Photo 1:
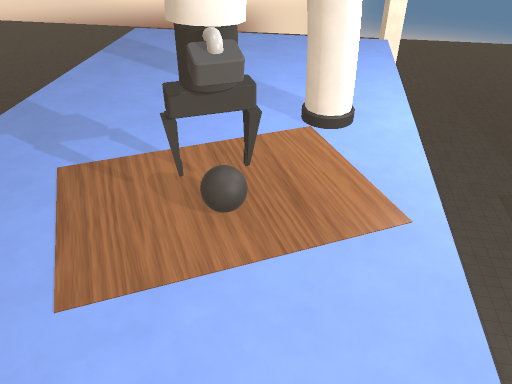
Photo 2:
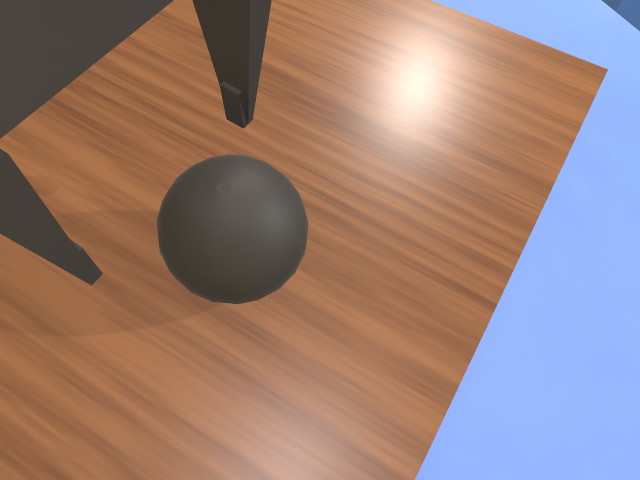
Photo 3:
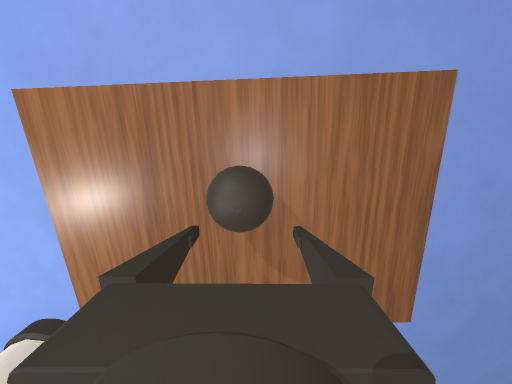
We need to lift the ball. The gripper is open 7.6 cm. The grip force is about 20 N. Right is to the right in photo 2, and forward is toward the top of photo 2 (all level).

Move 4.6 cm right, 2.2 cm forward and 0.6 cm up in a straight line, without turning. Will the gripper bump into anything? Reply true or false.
true
